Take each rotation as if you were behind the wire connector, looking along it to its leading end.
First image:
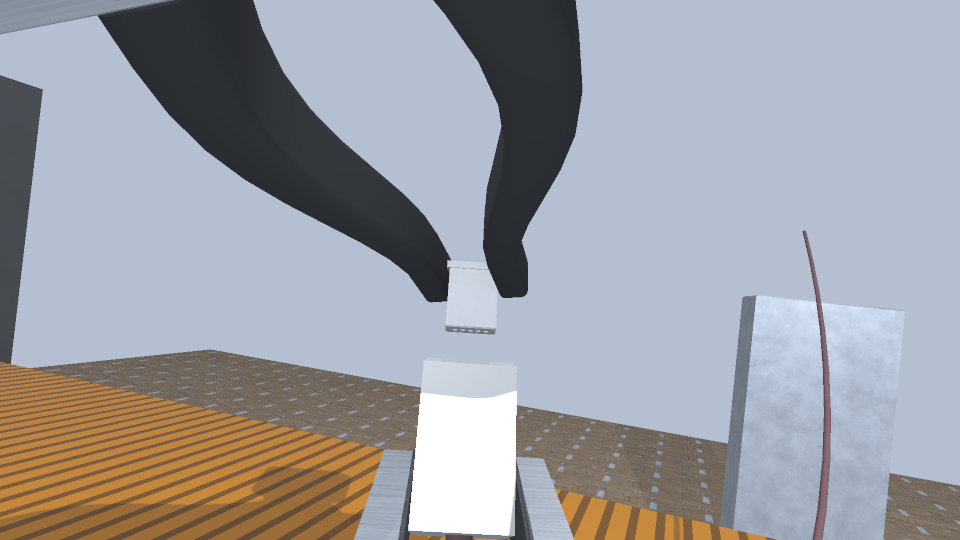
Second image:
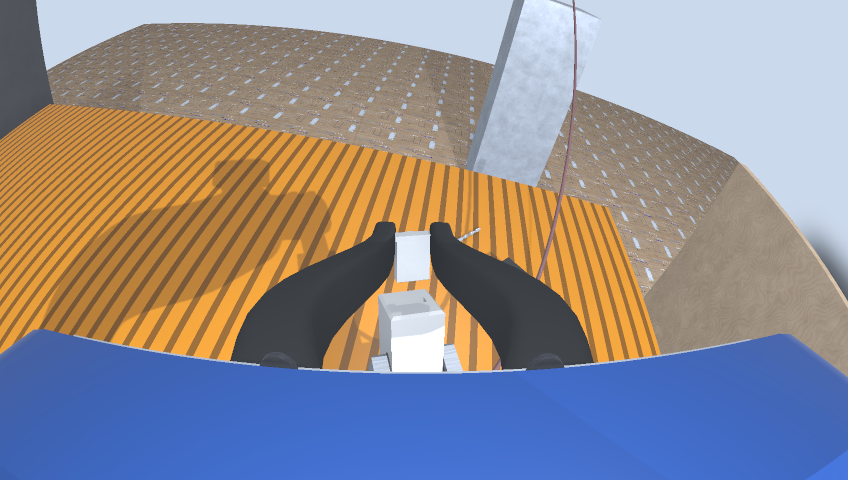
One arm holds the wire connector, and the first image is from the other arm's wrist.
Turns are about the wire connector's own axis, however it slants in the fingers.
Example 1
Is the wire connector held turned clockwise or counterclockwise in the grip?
counterclockwise

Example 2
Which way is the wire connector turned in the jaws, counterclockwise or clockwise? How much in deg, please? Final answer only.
16.4° counterclockwise

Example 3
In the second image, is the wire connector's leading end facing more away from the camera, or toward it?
away
